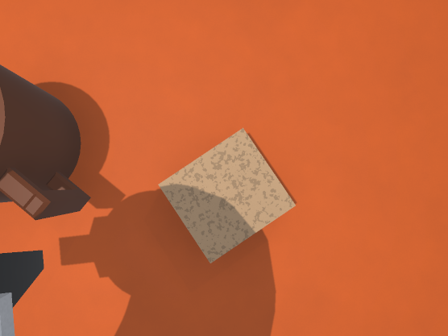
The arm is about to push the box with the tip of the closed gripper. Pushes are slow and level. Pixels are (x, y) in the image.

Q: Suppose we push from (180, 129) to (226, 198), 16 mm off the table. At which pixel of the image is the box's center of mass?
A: (225, 194)

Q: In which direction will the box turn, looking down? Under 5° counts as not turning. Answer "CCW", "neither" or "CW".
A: neither
